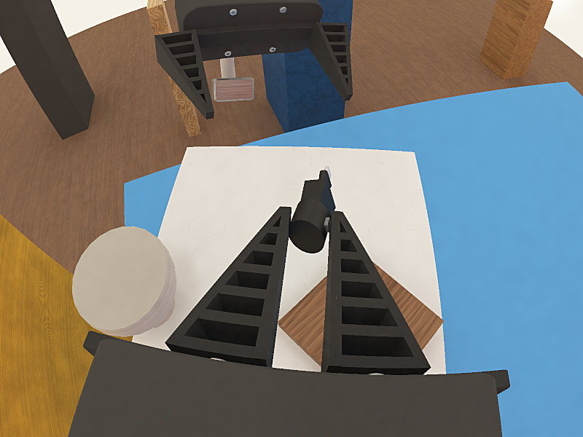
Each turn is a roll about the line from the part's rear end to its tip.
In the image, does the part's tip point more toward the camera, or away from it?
Away
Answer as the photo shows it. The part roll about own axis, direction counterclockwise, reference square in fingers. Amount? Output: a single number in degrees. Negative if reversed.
+20
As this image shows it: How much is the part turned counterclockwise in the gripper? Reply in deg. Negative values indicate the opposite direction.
+20
